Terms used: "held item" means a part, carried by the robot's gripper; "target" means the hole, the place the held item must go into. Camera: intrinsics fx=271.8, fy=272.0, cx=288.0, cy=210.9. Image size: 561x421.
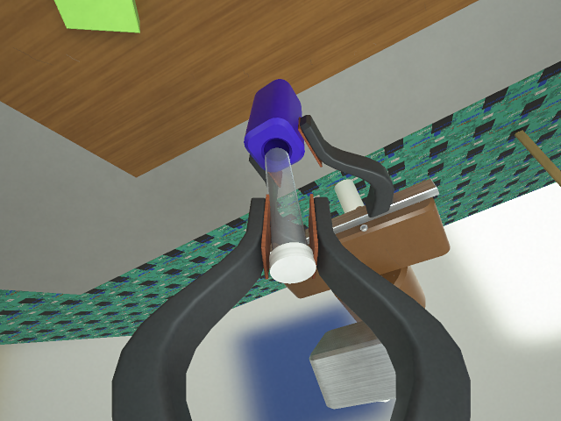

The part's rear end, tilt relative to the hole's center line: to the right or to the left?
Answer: Right

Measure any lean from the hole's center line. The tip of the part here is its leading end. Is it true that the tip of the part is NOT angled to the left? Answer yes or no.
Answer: no

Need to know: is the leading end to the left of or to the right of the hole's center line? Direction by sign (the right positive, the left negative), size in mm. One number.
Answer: 0.3

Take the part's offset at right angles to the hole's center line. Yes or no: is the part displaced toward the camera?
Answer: No

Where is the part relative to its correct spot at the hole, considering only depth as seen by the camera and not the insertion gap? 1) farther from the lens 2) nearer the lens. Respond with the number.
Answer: 1

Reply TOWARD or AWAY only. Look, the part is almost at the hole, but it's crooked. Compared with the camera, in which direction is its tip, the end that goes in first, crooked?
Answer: AWAY

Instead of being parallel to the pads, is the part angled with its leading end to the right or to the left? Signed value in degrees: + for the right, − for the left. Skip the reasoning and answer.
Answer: -6
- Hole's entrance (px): (276, 151)
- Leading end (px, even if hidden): (276, 157)
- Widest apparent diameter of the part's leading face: 22 px
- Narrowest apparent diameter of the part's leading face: 19 px
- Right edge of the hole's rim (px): (289, 152)
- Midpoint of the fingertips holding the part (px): (289, 210)
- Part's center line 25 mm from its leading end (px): (281, 188)
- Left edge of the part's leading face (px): (265, 157)
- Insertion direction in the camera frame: [0.00, -0.69, 0.73]
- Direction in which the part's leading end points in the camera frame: [-0.11, -0.67, 0.74]
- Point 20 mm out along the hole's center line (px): (275, 175)
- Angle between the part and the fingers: 6°
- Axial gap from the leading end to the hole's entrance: 2.6 mm
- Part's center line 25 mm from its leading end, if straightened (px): (274, 189)
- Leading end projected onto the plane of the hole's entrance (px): (276, 155)
